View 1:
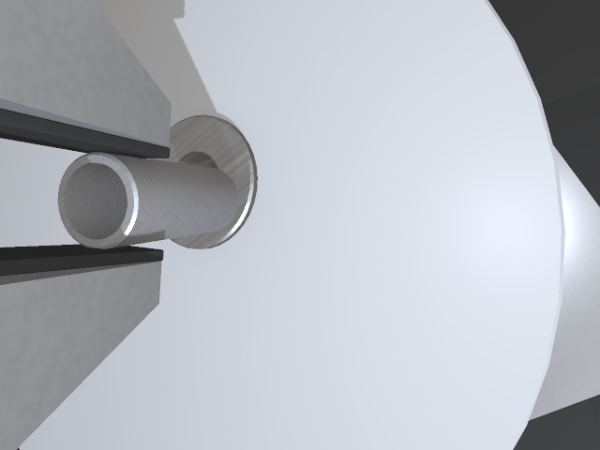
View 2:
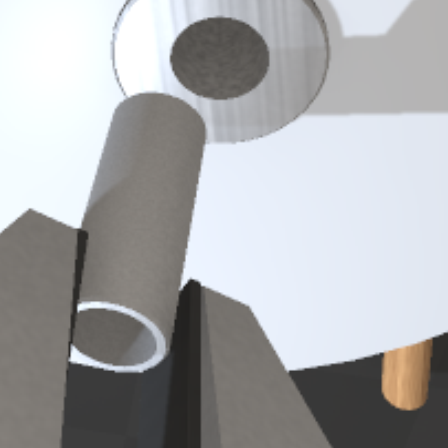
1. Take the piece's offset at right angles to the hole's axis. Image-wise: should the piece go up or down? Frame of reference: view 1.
Up

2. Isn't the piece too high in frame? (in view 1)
No

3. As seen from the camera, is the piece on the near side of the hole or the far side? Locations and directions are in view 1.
near

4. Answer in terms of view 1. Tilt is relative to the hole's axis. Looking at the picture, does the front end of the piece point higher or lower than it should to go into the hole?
higher

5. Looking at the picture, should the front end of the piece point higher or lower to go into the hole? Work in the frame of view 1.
lower

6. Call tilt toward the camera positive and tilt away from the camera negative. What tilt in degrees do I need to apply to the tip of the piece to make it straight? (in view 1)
+9.4°
